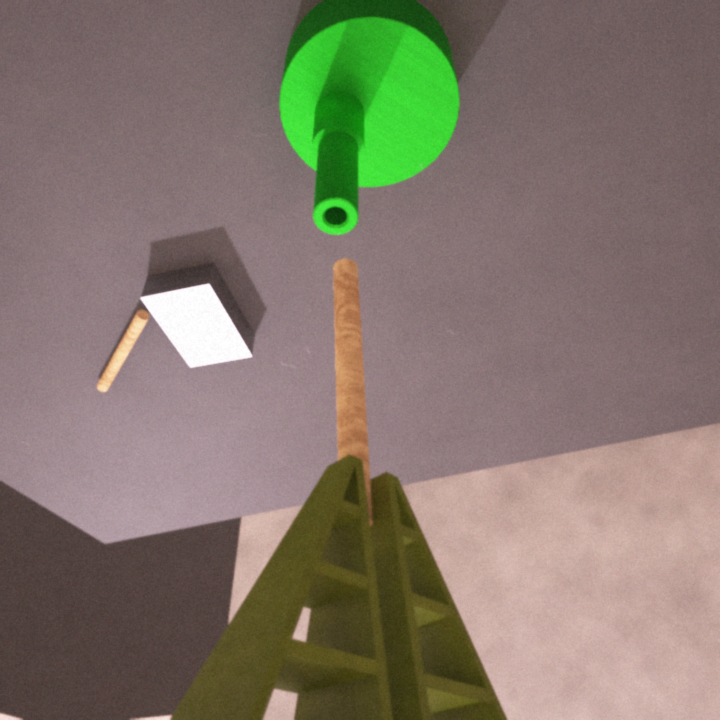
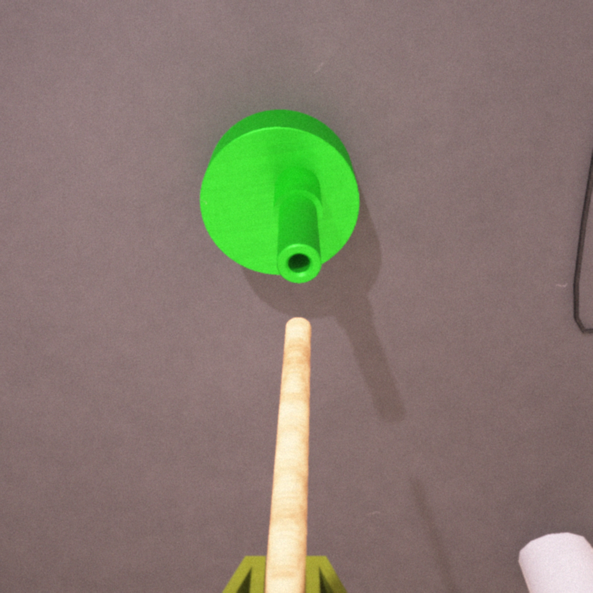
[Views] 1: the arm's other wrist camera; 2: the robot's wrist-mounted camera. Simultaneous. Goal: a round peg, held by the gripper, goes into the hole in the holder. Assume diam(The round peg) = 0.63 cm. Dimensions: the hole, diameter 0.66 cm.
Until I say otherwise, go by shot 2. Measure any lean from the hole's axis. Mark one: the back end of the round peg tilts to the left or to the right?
left
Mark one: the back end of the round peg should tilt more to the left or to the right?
right
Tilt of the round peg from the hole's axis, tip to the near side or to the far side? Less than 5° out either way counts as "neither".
neither
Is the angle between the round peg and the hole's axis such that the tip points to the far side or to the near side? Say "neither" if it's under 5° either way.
neither
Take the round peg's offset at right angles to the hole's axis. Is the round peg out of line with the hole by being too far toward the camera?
No
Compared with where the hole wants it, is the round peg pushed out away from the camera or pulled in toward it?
Pushed out
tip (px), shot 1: (345, 267)
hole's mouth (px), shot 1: (335, 217)
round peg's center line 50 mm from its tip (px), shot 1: (352, 431)
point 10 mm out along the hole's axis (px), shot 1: (334, 240)
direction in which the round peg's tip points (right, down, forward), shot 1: [-0.04, -0.78, 0.63]
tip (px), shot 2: (298, 327)
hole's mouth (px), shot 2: (299, 264)
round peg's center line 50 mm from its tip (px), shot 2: (289, 500)
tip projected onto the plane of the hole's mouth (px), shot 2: (297, 277)
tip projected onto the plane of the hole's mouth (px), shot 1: (346, 209)
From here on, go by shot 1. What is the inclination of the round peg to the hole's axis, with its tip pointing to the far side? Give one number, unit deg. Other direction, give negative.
-1
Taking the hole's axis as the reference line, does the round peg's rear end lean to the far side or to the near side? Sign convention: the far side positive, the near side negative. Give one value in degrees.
1
